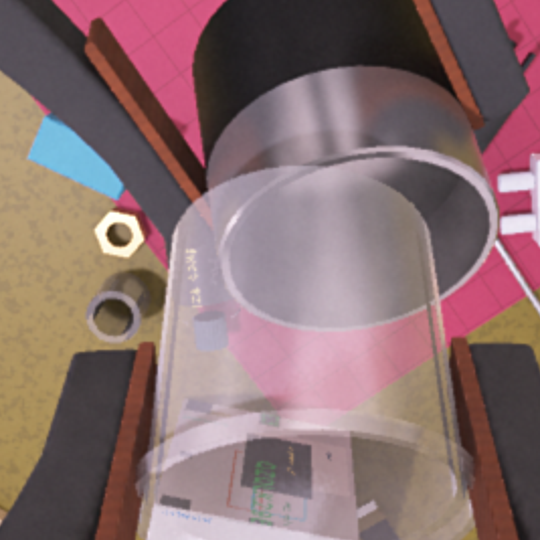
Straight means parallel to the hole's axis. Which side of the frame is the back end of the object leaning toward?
Left
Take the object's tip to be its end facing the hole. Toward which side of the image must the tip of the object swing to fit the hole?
Left
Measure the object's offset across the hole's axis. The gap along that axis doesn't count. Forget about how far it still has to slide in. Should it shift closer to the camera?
No
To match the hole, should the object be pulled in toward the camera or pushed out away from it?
Pushed out
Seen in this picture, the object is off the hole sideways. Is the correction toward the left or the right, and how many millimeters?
Toward the right, 7.1 mm
